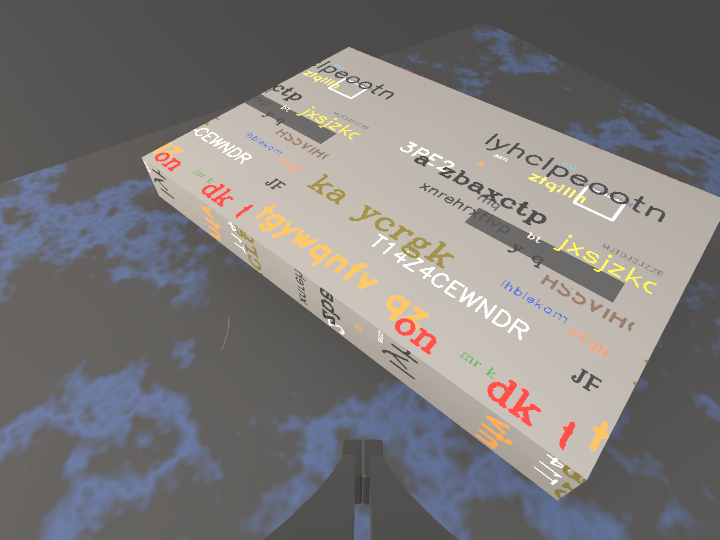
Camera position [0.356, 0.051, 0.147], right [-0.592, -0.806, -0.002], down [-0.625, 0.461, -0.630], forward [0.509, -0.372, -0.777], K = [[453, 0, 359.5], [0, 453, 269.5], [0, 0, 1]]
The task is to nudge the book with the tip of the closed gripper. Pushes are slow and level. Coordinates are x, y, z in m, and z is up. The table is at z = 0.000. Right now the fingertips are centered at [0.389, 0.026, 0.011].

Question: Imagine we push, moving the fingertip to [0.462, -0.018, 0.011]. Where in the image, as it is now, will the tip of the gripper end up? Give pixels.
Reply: [342, 239]

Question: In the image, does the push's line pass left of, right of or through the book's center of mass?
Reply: Left of it

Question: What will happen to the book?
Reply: It slides, and turns clockwise by about 10° (seen from above).

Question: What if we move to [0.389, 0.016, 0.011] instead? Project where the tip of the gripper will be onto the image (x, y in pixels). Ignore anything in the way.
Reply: [387, 432]

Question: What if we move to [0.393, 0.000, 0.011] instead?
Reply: [420, 394]

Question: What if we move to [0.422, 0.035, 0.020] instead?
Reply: [273, 374]
